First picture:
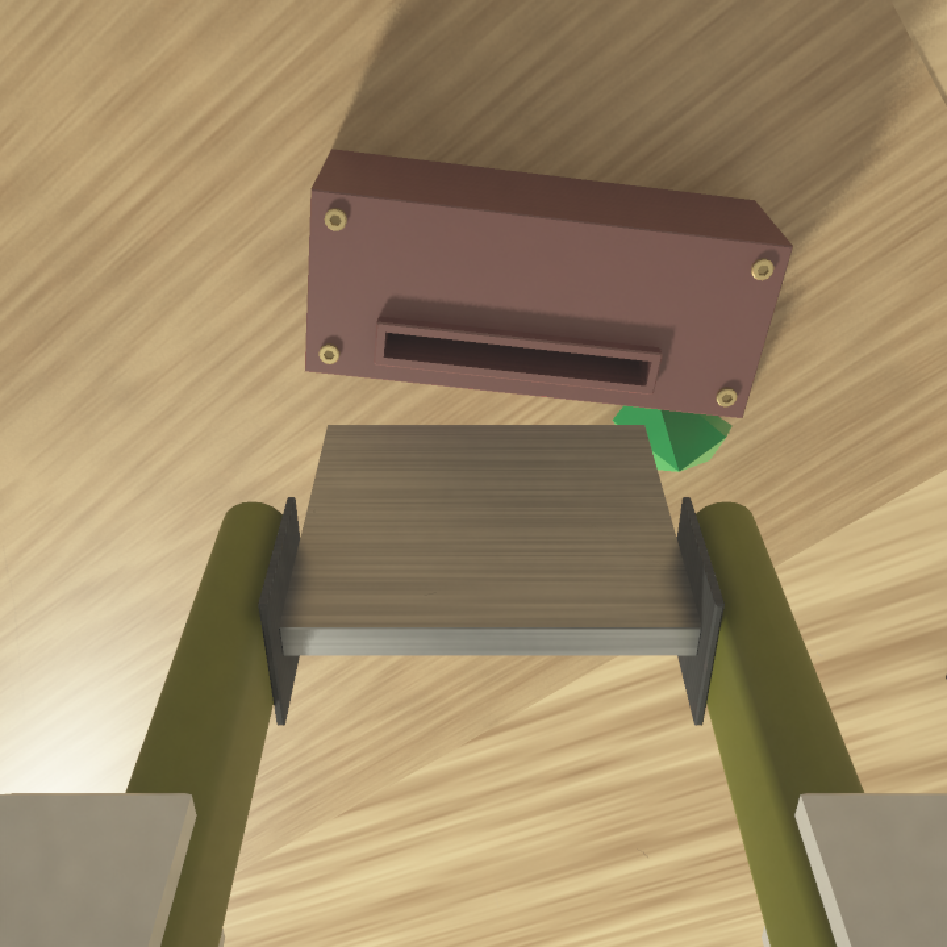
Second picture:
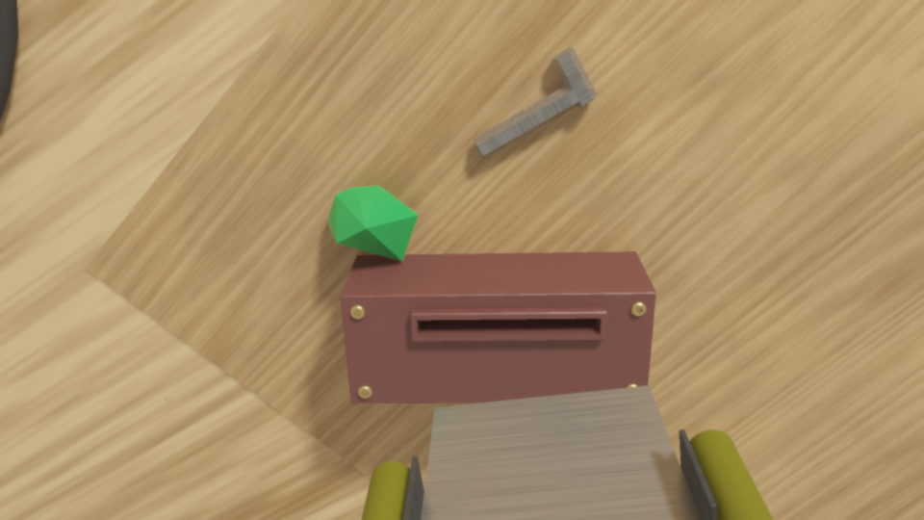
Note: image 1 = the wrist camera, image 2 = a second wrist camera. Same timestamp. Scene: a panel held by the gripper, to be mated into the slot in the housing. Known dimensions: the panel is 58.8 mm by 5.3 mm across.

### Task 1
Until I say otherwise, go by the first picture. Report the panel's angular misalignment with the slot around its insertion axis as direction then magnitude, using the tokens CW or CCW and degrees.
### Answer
CCW 7
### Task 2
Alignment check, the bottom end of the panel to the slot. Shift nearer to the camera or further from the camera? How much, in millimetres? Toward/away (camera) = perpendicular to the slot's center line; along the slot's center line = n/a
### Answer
Further, 3.5 mm
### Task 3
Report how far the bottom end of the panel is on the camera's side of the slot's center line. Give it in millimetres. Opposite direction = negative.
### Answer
3.5
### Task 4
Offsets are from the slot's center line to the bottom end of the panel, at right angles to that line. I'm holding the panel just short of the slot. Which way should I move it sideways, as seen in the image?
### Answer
Right.
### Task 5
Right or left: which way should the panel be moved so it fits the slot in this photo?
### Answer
right
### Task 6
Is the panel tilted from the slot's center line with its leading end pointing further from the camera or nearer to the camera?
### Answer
Nearer
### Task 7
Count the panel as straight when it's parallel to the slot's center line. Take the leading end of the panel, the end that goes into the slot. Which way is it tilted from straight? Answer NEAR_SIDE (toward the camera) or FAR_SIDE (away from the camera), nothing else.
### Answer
NEAR_SIDE
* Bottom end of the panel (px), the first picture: (486, 436)
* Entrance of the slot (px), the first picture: (517, 359)
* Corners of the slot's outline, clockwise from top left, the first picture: (385, 332), (651, 361), (646, 386), (383, 357)
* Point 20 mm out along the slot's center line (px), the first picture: (521, 400)
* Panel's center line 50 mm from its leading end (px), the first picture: (489, 615)
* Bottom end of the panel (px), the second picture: (541, 404)
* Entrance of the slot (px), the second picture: (508, 327)
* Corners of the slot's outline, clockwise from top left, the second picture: (416, 320), (601, 318), (600, 334), (417, 336)
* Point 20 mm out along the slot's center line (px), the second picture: (510, 359)
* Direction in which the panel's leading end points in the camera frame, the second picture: [0.03, -0.37, 0.93]
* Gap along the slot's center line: 40.5 mm
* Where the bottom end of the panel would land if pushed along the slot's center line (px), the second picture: (532, 332)
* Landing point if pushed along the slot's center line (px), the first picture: (484, 347)
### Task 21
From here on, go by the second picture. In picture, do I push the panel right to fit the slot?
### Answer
No
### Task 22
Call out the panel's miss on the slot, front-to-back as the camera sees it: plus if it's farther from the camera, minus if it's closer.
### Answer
+2.8 mm
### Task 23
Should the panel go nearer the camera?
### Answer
Yes
